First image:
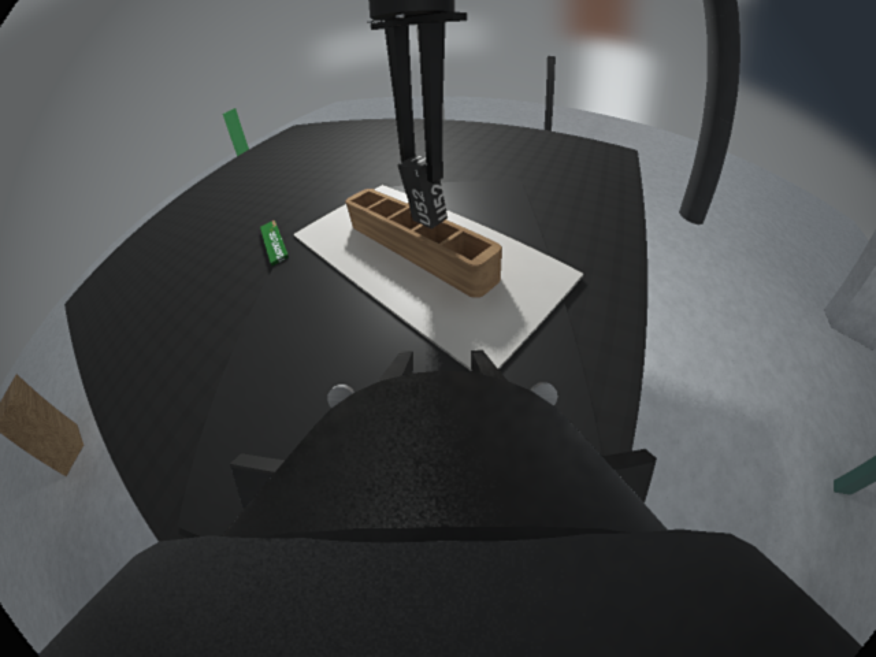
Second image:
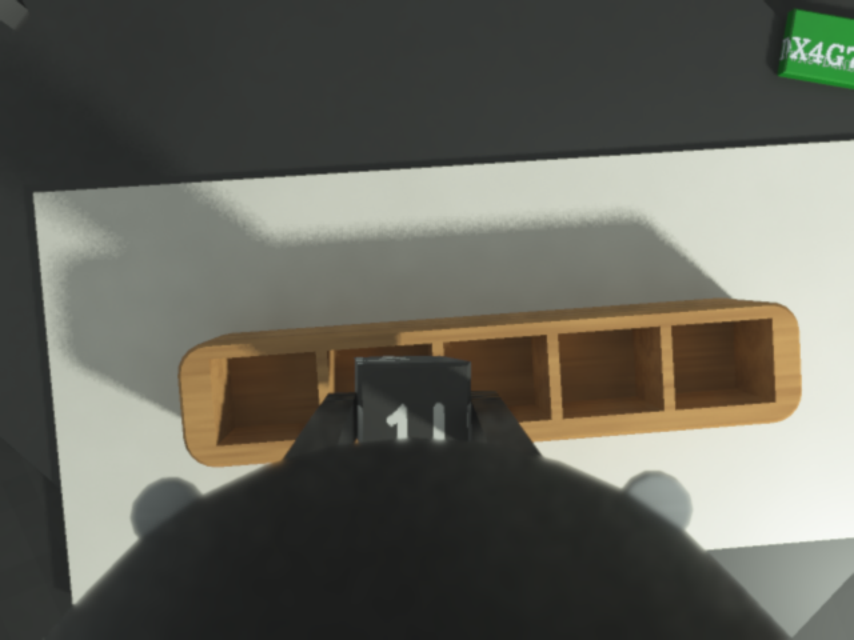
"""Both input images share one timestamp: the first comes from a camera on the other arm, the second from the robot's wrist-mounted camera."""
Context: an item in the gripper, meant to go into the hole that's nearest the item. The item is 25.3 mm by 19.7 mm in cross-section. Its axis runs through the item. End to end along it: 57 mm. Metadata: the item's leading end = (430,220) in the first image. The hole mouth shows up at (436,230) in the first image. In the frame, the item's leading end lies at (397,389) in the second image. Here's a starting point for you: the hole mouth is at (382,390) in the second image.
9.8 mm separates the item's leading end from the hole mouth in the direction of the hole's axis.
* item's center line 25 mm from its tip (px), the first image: (424,195)
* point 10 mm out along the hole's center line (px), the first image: (435,220)
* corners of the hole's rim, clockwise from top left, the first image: (413,231), (434,218), (460,229), (438,243)
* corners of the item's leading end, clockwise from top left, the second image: (357,360), (436,358), (437,418), (358,420)
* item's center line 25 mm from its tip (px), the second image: (404,396)
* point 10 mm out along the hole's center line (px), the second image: (382,395)
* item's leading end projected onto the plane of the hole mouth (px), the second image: (397,384)
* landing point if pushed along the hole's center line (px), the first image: (431,229)
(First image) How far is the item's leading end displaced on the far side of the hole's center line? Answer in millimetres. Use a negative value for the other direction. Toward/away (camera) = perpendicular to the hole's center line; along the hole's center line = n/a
+3
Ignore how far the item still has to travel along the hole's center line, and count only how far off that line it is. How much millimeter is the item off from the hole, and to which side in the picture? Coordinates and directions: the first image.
4 mm to the left
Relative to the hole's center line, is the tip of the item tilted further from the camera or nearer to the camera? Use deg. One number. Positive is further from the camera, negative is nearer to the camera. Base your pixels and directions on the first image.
0
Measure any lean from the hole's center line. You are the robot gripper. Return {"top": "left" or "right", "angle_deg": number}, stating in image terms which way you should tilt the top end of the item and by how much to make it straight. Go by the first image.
{"top": "right", "angle_deg": 6}
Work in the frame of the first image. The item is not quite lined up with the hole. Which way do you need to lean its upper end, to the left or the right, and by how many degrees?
To the right, 6°
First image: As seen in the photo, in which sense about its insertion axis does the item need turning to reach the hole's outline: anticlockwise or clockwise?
anticlockwise
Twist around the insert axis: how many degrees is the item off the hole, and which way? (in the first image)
3°, clockwise
